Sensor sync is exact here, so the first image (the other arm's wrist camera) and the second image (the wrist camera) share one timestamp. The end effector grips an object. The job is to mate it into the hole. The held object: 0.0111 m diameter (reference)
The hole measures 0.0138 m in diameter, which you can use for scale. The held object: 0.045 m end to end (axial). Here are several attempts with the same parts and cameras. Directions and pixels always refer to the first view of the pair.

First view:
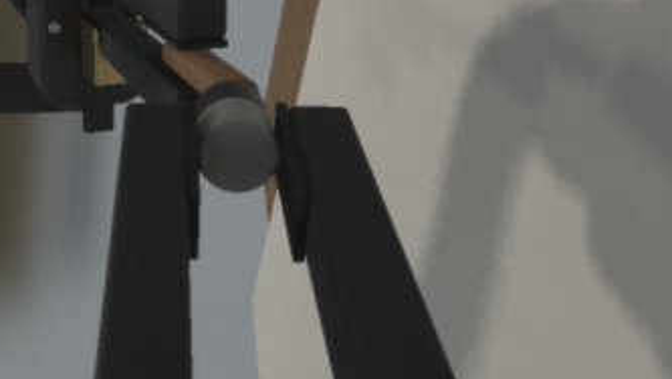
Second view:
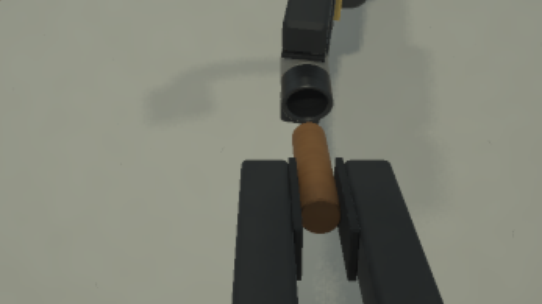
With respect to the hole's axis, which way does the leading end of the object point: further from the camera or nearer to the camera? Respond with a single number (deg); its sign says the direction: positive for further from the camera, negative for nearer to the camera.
5
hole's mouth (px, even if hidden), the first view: (230, 114)

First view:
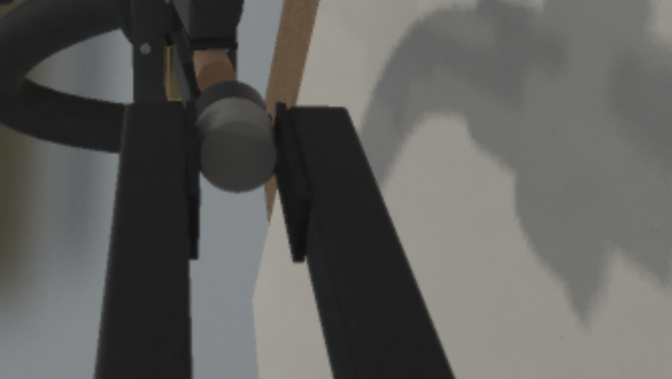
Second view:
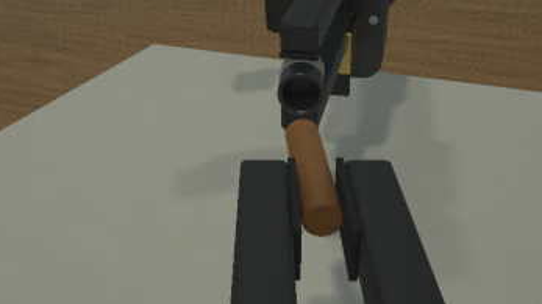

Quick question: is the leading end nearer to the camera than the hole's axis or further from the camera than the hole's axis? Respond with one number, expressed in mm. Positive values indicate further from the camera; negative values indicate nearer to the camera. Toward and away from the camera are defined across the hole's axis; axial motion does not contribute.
1.2

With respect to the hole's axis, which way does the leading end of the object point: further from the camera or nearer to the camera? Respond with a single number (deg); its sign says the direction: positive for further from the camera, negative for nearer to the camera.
-9
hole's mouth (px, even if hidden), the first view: (230, 114)

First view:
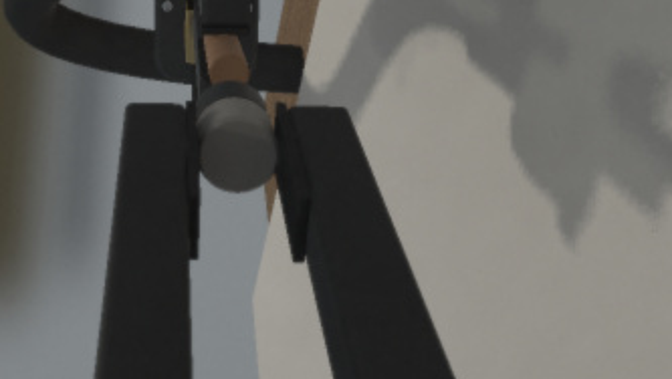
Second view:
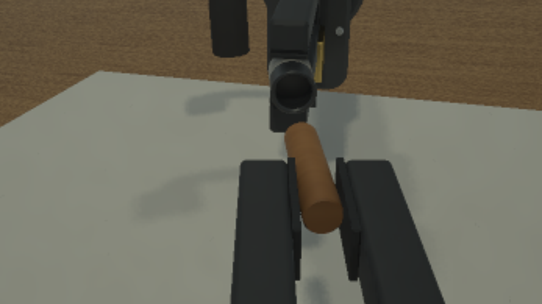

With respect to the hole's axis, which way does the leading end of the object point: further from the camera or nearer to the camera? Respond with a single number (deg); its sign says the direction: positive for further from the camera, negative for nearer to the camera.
-3
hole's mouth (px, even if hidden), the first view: (230, 114)

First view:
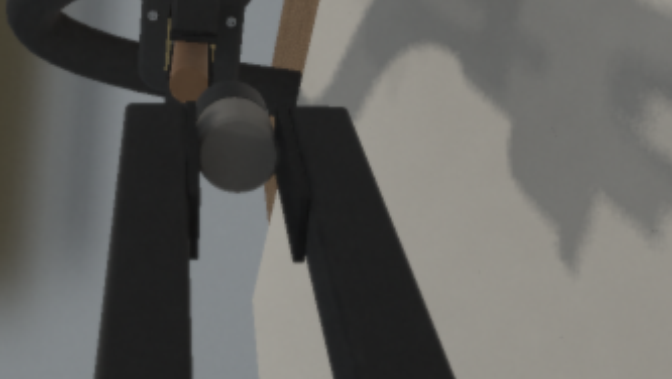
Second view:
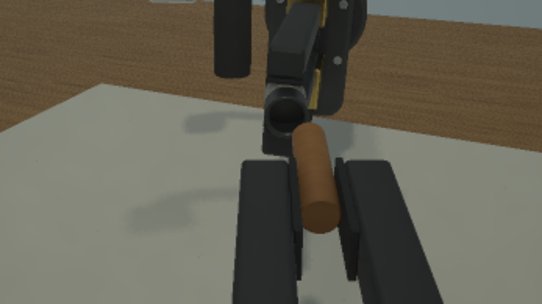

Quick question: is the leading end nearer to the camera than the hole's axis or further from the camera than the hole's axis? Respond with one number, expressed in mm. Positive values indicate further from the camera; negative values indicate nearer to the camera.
3.9
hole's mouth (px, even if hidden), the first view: (230, 114)

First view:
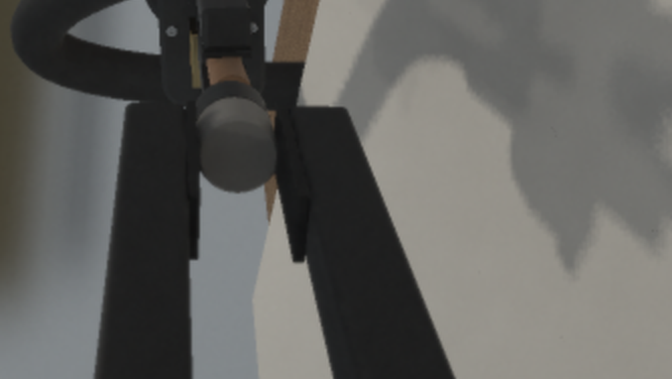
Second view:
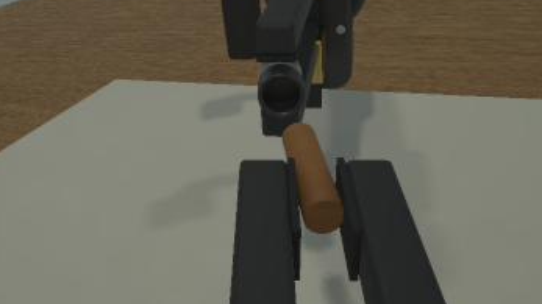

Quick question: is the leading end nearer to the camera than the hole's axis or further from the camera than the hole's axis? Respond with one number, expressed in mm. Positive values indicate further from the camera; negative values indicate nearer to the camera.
5.2

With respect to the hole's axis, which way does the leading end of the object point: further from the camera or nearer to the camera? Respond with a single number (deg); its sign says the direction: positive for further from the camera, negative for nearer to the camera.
-5
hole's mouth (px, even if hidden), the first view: (230, 114)
